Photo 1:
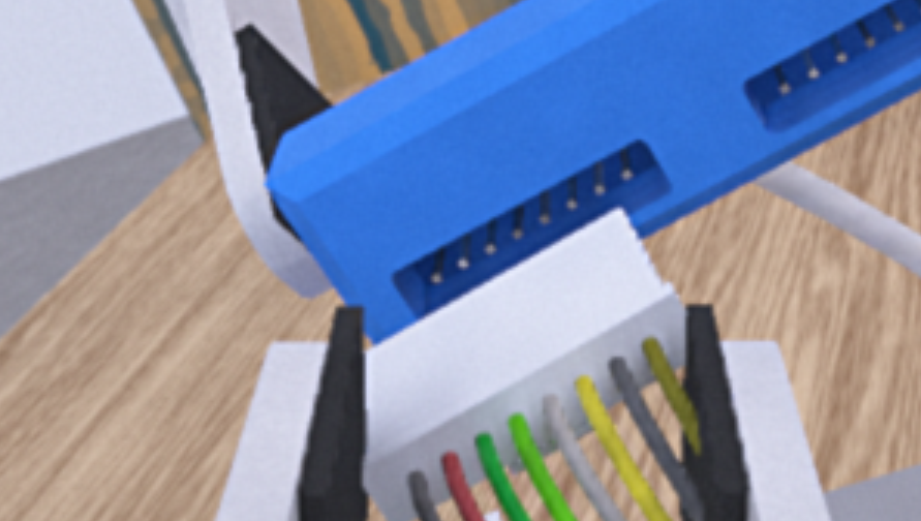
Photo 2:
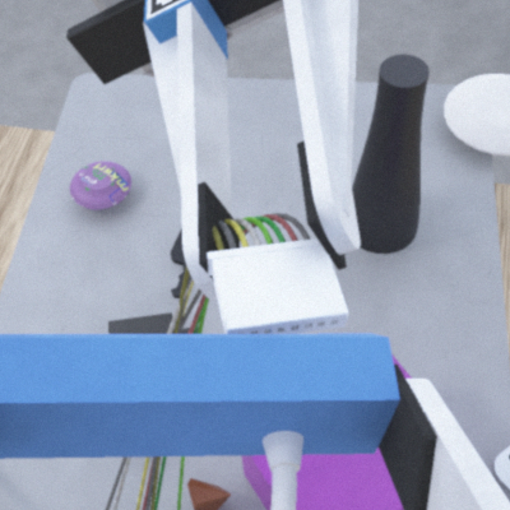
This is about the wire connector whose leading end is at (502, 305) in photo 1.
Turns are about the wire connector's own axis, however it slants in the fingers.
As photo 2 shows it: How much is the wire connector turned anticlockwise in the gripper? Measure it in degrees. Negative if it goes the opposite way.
-29
